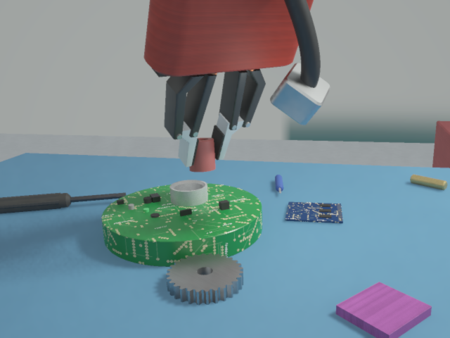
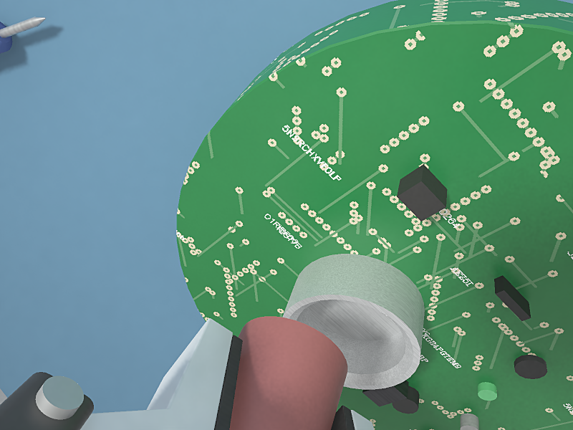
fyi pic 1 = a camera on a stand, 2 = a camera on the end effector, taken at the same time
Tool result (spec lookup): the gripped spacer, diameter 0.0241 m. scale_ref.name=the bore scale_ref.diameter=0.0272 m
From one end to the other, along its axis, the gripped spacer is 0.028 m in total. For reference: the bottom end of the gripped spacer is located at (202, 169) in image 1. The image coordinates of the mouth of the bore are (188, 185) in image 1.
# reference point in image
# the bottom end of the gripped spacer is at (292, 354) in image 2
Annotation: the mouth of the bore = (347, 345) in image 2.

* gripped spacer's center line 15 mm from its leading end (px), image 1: (201, 153)
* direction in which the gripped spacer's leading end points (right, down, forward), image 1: [0.06, 0.98, 0.20]
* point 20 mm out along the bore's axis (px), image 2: (330, 420)
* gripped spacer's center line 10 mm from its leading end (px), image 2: (276, 395)
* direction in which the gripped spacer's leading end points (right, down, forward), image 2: [0.33, -0.62, 0.71]
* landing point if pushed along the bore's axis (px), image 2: (307, 308)
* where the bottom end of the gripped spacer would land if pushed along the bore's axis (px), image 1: (203, 183)
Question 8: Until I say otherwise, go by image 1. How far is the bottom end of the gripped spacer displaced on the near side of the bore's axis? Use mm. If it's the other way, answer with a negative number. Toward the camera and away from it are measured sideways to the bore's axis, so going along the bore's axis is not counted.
-4.2
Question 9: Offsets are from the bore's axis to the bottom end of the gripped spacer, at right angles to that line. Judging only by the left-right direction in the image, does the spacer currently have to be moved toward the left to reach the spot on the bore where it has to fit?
Yes
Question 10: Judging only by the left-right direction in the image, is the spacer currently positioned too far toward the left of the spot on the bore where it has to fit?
No
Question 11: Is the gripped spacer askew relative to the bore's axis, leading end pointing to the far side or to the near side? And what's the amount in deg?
near side, 4 degrees
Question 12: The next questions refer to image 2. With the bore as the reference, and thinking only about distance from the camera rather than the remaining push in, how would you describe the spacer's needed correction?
Further from the camera
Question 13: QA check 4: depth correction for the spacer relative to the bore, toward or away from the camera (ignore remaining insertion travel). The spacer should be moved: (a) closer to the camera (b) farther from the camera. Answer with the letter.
b
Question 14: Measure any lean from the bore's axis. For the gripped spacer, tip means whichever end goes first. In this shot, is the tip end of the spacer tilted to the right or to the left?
It's tilted to the right.
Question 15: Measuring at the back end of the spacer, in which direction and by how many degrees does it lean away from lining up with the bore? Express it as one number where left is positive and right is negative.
+3°
